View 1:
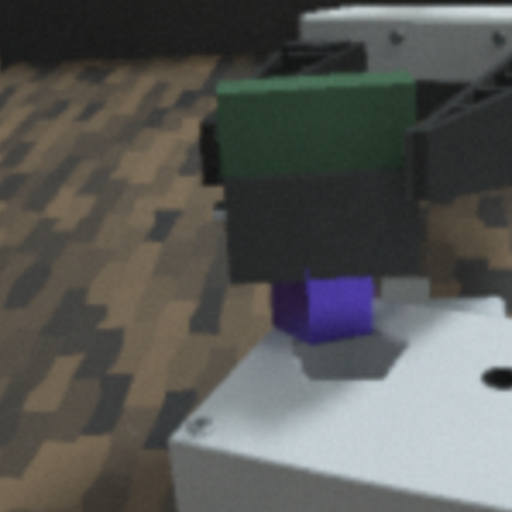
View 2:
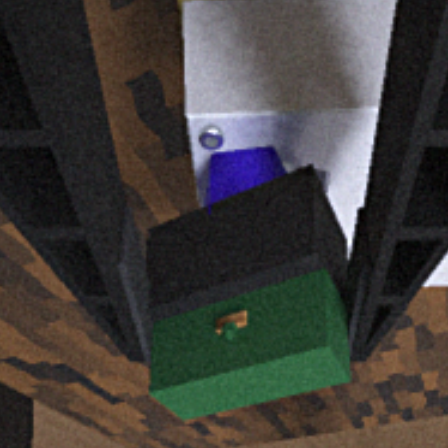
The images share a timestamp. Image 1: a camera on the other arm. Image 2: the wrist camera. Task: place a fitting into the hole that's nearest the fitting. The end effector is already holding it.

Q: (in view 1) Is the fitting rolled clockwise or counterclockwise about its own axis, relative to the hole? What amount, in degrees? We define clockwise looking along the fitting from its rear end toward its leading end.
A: 25° counterclockwise
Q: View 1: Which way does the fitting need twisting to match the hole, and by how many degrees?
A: Clockwise, 25°
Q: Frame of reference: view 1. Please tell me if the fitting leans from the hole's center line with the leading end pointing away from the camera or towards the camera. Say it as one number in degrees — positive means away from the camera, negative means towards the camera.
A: -7
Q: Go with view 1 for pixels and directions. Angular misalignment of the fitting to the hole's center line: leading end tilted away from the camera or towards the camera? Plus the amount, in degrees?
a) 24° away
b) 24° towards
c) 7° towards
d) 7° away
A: c
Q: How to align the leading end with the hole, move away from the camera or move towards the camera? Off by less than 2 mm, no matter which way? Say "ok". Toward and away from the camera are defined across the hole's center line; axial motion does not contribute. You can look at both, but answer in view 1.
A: towards
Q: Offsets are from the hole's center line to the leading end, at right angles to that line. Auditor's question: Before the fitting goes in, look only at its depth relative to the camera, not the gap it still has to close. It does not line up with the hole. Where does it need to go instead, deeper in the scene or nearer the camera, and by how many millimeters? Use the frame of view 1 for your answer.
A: Nearer the camera, 11 mm
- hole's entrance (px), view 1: (348, 352)
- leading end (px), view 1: (326, 325)
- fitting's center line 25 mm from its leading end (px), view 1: (322, 229)
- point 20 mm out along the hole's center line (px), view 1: (345, 277)
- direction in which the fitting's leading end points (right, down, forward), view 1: [0.06, 0.96, 0.29]
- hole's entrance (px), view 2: (281, 199)
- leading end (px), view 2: (249, 183)
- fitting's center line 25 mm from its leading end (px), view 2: (248, 261)
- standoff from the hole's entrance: 2 mm
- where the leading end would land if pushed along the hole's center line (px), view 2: (248, 178)
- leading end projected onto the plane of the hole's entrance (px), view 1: (327, 331)
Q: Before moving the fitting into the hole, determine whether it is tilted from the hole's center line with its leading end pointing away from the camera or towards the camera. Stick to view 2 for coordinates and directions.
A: away
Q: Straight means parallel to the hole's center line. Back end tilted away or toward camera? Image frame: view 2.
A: toward
